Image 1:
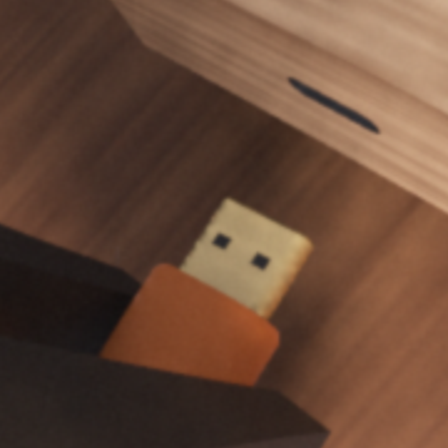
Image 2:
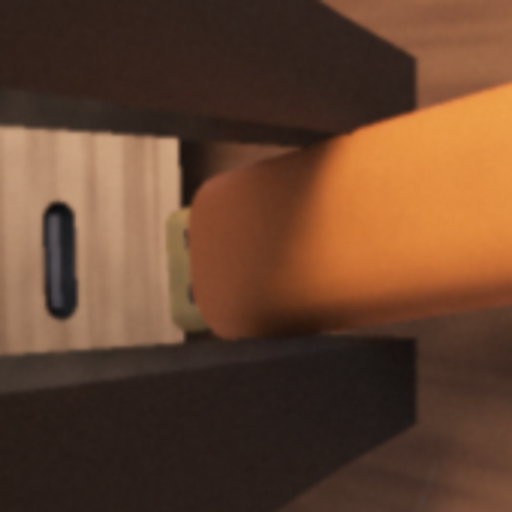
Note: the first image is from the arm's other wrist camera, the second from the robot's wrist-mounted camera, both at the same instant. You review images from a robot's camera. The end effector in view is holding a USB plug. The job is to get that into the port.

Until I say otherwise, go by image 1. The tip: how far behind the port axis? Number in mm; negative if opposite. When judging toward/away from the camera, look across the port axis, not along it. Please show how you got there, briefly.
Image 1: tip at [270, 220], port at [333, 105]
Image 2: tip at [181, 271], port at [60, 260]
Let g be the gap along the axis, d the offset away from image 1's camera, and s the offset to the right in image 1
s ≈ 1.4 mm
In image 1 it looks 9.7 mm out along the axis: 0.97 g + 0.26 d = 9.7
In image 2 it looks 8.2 mm out along the axis: 0.45 g + 0.73 d + 0.51 s = 8.2
Solving: g = 8.7 mm, d = 4.9 mm
Final answer: +4.9
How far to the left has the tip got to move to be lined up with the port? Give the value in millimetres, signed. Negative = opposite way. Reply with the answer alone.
+1.4
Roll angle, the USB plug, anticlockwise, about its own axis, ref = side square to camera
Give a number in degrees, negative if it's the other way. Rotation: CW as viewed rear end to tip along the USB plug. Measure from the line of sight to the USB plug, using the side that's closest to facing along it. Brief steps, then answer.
Across its tip, its midline runs from [227, 199] to [314, 242]
Square to the camera, that would run from [224, 191] to [316, 250]
So it's rolled about 28° anticlockwise
Final answer: +28
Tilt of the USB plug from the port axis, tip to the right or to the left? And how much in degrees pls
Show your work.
Tip at [270, 220]
10 mm back along its center line: [198, 333]
If it were straight, that would be at [191, 329]
The difference has a component of 8.4 px to the right
At about 13.51 px/mm, that's 8.4 / 13.51 = 0.6 mm
Its rear end leans asin(0.6 / 10) = 3° that way, so its tip points to the left
Final answer: 3° left
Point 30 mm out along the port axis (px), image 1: [85, 446]
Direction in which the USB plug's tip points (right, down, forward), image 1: [0.51, -0.85, 0.14]
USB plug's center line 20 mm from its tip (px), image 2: [355, 231]
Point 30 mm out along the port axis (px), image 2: [300, 232]
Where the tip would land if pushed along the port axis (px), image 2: [120, 277]
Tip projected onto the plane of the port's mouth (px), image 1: [337, 129]
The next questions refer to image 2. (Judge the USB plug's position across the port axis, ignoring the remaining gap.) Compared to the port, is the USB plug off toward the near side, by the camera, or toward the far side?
Toward the far side, 4.9 mm.
